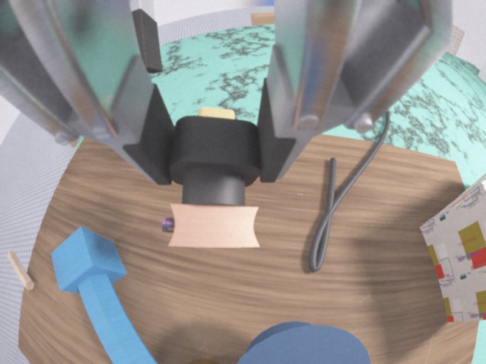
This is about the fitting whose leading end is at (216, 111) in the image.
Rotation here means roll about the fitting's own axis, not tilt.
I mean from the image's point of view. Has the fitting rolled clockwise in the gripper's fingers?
Yes
